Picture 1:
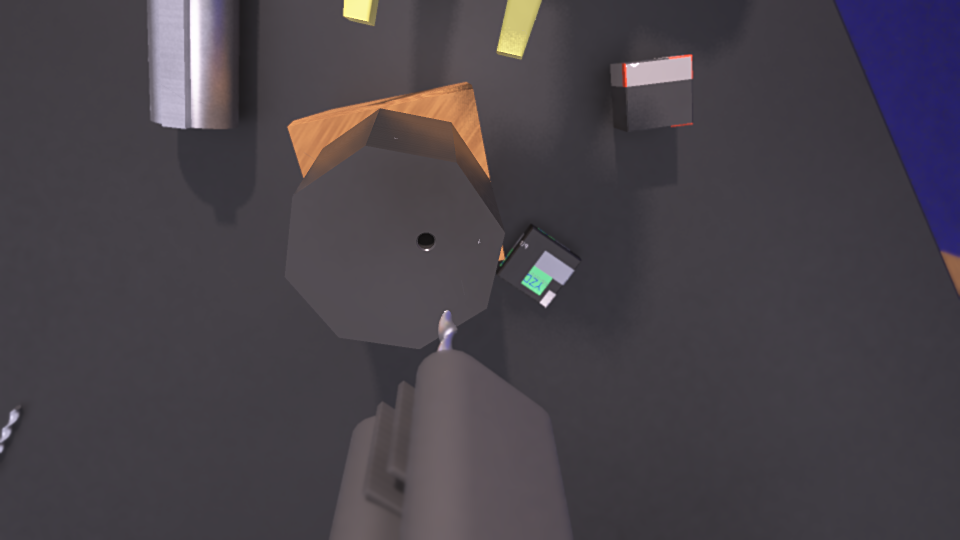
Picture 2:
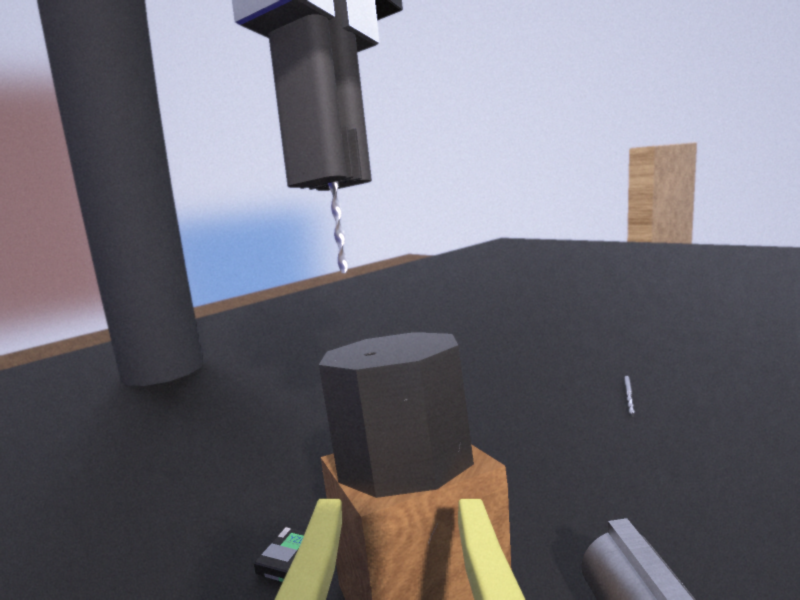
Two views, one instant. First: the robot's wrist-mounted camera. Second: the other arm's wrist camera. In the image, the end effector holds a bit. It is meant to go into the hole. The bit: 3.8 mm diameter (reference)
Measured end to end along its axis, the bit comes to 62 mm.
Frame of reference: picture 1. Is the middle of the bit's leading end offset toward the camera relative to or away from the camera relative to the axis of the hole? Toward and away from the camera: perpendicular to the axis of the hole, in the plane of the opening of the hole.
Away

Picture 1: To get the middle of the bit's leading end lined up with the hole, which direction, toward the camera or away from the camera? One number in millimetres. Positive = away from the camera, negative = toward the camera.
-4.0

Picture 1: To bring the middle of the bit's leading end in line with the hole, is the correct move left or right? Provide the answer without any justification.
Left

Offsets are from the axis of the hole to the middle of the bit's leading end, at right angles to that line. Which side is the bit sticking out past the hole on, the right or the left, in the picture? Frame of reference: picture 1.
right

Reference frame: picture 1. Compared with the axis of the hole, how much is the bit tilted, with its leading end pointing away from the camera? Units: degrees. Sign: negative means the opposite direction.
-2
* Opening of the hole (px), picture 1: (426, 241)
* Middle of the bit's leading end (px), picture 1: (448, 318)
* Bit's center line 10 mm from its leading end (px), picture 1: (447, 346)
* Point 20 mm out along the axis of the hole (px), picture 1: (425, 277)
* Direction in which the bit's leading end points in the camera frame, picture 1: [-0.02, -0.46, 0.89]
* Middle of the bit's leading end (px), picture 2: (343, 272)
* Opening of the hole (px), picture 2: (370, 353)
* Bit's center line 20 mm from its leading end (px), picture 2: (337, 217)
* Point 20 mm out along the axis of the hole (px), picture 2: (361, 299)
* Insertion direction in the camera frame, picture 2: [0.14, 0.98, 0.12]
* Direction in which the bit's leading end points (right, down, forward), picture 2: [0.11, 0.99, 0.07]
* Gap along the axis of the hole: 30.3 mm
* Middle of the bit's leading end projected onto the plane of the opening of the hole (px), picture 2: (356, 354)
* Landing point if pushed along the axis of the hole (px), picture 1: (445, 256)

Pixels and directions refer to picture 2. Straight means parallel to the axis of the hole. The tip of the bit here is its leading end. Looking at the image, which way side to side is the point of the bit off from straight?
Left

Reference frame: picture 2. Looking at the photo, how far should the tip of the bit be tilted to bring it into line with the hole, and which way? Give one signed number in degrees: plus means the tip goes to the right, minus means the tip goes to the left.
2°
